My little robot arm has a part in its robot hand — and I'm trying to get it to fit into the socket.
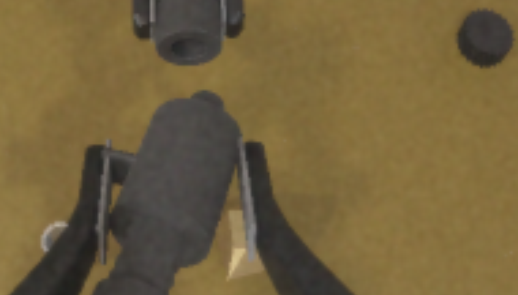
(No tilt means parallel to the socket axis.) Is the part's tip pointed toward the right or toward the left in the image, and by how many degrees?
Toward the right, 16°
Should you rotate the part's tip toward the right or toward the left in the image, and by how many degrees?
Toward the left, 16°
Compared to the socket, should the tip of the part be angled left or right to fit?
Left.
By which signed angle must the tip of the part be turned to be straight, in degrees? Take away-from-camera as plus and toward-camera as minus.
-18°
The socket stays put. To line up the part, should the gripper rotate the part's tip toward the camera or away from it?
Rotate the tip 18° toward the camera.
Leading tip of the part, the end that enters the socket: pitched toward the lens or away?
Away
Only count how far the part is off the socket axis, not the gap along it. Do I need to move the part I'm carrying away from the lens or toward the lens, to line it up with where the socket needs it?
I need to move it toward the lens.
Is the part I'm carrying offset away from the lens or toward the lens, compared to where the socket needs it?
It's offset away from the lens.
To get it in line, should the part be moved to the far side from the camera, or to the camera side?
To the camera side, 2 mm.
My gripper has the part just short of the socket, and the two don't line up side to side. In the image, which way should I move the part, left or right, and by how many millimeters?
Left, 3 mm
